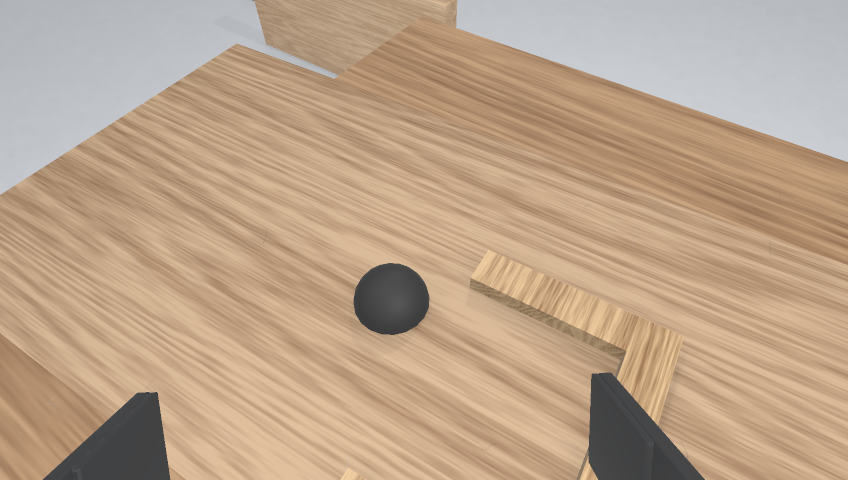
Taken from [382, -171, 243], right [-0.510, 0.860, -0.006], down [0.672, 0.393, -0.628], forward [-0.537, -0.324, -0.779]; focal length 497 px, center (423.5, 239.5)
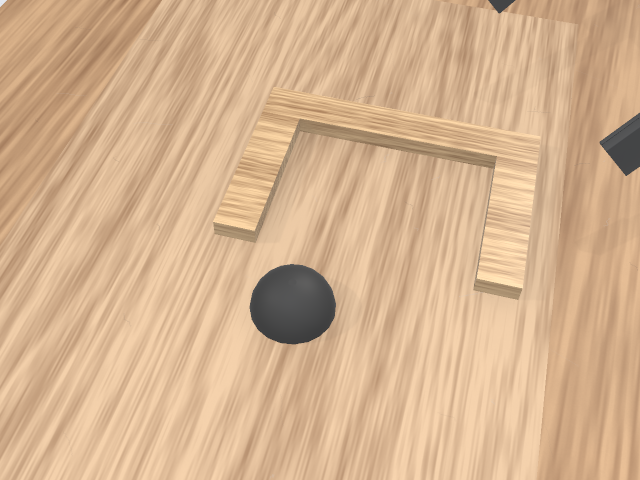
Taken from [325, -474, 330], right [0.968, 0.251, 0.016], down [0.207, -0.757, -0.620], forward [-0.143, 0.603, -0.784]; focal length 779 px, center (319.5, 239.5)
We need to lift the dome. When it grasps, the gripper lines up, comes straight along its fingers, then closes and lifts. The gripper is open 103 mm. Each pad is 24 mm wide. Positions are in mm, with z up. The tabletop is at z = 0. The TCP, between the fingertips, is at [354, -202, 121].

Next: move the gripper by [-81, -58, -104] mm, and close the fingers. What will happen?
A finger catches its edge, and pushes it aside.

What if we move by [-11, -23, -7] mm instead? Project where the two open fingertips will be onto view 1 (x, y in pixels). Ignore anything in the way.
[149, 367] and [517, 352]

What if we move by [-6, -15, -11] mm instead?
[164, 401] and [536, 385]

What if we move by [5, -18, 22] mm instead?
[46, 383] and [528, 363]

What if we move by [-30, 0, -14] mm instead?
[265, 361] and [611, 346]

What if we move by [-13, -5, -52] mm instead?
[249, 443] and [549, 429]

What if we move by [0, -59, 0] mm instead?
[19, 327] and [388, 312]
